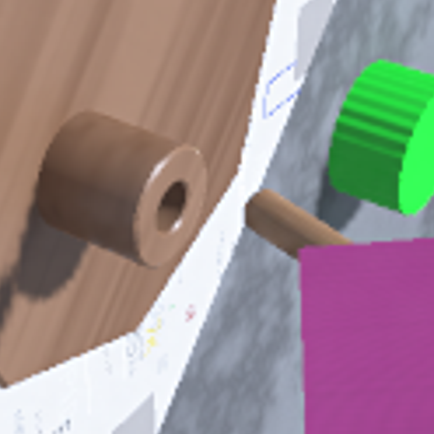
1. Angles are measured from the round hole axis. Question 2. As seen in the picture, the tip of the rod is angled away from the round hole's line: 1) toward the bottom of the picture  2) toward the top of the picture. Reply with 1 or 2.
2
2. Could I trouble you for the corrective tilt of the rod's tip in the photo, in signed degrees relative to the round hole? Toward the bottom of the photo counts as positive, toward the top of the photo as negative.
+11°
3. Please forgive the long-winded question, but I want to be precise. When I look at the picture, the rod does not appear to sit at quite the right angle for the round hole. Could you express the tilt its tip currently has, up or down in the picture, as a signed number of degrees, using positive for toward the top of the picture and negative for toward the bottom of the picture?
+11°
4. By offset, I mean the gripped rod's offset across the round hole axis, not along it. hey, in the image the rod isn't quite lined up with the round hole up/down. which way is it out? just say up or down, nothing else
up
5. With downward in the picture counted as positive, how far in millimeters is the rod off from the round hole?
-3.6 mm
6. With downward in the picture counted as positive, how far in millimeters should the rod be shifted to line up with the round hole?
+3.6 mm
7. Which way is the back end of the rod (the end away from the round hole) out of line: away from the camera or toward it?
Toward it
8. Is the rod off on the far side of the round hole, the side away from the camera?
No
